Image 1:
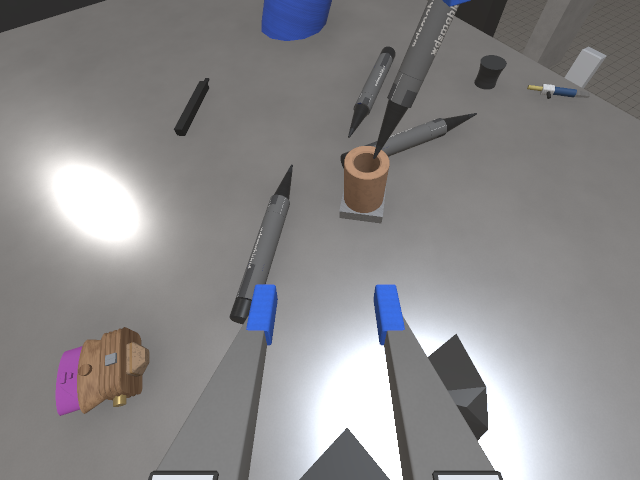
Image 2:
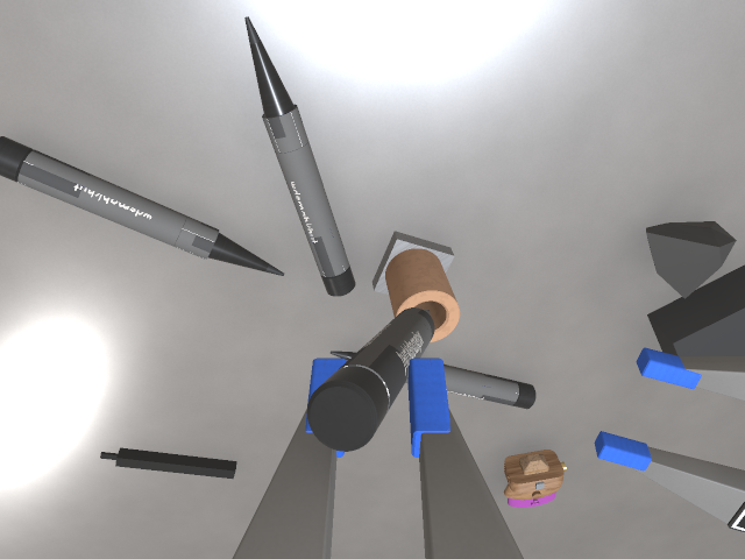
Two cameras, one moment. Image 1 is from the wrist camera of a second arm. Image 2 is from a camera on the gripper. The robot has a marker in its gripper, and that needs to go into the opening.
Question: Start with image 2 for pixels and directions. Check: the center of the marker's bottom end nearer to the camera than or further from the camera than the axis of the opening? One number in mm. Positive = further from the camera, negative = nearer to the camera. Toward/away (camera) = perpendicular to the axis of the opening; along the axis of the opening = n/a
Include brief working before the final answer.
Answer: Image 2: leading end at (428, 311), opening at (428, 318)
Image 1: leading end at (374, 158), opening at (366, 161)
Let g be the gap along the axis, d the offset away from image 2's camera, and s the offset to the right in image 2
s ≈ 0.8 mm
In image 2 it looks -2.8 mm out along the axis: 0.63 g + 0.78 d = -2.8
In image 1 it looks 2.2 mm out along the axis: 0.69 g - 0.42 d - 0.59 s = 2.2
Solving: g = 1.1 mm, d = -4.5 mm
Final answer: -4.5
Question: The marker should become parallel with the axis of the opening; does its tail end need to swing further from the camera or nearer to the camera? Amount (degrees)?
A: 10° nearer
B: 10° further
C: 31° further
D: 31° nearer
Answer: C
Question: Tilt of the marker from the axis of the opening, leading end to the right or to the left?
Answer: Right
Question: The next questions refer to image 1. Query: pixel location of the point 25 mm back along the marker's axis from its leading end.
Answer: (391, 118)
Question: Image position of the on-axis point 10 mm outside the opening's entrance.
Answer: (368, 149)
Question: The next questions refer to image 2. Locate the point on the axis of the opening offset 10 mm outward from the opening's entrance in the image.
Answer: (432, 333)
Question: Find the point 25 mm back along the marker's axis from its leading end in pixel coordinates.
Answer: (418, 322)
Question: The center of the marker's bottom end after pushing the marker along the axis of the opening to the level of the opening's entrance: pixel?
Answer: (427, 309)
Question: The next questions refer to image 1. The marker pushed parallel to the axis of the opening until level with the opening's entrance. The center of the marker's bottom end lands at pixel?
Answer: (373, 159)
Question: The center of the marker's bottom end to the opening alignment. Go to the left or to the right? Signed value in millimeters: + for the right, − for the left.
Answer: -4.1
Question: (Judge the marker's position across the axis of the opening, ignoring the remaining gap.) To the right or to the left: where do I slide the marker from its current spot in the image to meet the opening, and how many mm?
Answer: To the left, 4.1 mm
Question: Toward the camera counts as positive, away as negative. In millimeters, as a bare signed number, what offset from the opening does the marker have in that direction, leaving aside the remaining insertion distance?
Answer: -2.0
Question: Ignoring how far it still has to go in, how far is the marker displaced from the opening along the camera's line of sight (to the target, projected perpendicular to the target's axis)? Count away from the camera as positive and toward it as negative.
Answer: +2.0 mm
